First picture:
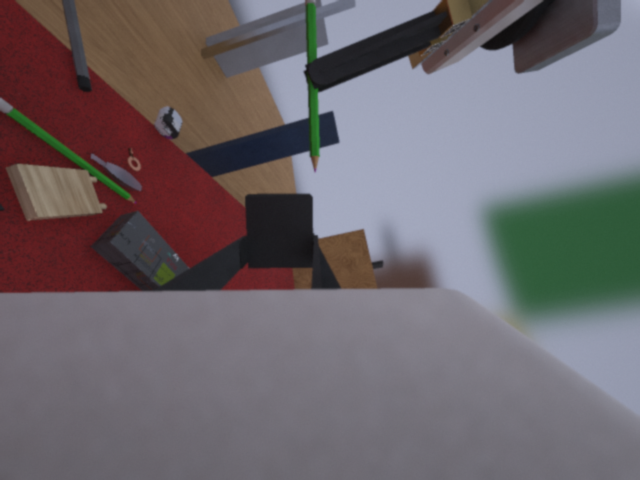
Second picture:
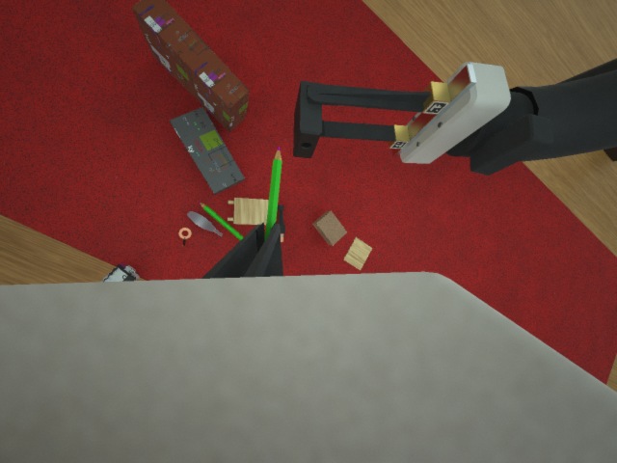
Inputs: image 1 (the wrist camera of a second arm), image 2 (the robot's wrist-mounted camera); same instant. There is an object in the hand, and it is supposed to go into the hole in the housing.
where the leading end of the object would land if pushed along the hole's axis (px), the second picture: (279, 127)
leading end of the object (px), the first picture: (315, 172)
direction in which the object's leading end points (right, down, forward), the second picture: [0.07, -0.98, 0.20]
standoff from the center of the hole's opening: 17.6 mm

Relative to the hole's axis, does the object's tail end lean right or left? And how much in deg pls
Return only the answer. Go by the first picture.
1 degree left

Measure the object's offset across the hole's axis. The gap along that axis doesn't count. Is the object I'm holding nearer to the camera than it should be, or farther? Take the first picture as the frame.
It's farther than it should be.
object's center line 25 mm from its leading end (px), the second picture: (275, 177)
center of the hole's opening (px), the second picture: (306, 145)
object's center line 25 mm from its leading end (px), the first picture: (314, 139)
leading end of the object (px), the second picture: (278, 147)
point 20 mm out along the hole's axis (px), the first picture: (282, 163)
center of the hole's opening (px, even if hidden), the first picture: (283, 194)
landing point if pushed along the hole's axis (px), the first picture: (315, 195)

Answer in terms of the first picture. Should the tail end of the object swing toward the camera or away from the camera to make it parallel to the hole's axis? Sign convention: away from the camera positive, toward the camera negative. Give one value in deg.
-4
